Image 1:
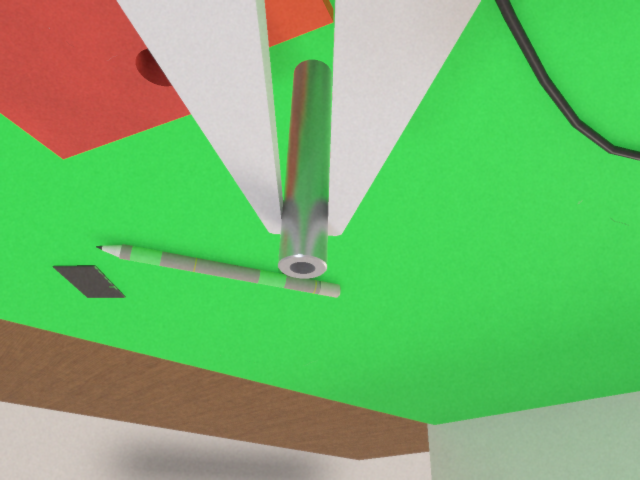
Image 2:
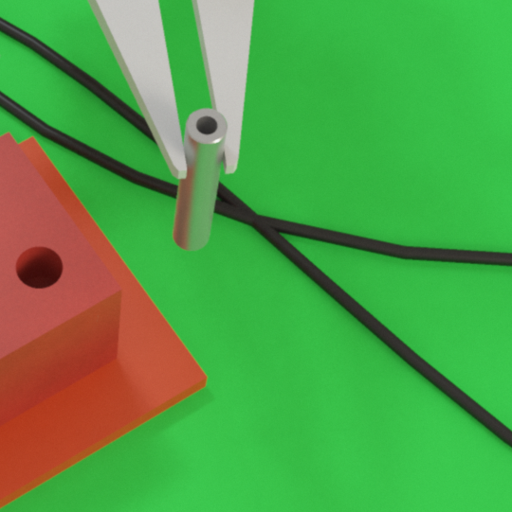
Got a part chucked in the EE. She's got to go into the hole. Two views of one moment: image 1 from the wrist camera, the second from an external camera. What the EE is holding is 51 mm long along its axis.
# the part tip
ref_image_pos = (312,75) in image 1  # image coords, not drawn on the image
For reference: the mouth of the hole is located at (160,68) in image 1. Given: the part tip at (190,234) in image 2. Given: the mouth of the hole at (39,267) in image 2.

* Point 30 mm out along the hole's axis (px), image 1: (132,164)
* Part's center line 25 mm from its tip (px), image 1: (308,157)
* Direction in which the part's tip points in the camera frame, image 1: [0.03, -0.86, 0.51]
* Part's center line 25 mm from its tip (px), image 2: (198,184)
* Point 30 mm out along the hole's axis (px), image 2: (38,208)
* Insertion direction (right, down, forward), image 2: [0.00, 0.42, 0.91]
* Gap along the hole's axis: 4 mm
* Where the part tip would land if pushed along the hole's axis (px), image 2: (189,242)
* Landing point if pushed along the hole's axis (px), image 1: (313,63)
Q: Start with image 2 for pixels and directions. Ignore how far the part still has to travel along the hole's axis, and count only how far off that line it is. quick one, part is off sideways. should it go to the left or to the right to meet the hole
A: to the left
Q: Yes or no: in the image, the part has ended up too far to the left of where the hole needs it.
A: No
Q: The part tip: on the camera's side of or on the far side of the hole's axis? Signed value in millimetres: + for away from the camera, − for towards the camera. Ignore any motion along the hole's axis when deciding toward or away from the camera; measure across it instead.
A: 9
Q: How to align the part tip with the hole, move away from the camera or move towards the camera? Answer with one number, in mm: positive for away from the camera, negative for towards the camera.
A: -9
